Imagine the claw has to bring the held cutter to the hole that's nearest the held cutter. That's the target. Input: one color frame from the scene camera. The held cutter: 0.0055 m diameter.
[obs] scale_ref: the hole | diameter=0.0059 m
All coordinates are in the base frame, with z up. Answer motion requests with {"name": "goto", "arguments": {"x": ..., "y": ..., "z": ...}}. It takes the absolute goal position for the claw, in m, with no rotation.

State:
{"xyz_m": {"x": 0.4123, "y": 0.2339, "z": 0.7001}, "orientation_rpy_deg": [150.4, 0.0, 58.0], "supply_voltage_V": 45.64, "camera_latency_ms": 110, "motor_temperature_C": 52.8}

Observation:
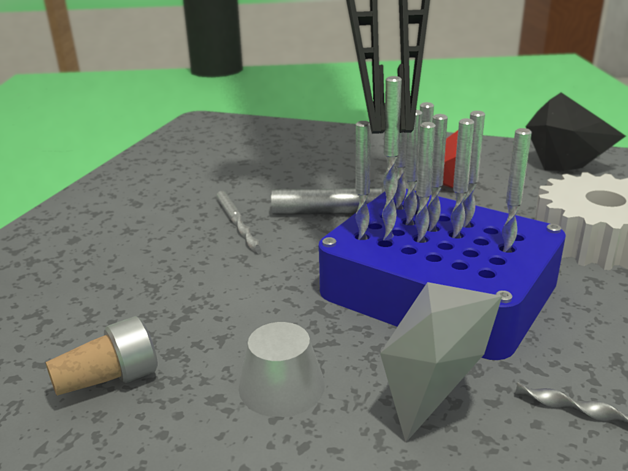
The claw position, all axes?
{"x": 0.4123, "y": 0.2339, "z": 0.7001}
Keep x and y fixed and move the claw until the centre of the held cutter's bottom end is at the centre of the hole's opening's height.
{"name": "goto", "arguments": {"x": 0.4123, "y": 0.2339, "z": 0.6980}}
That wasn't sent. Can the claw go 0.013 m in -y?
{"name": "goto", "arguments": {"x": 0.4123, "y": 0.2209, "z": 0.7001}}
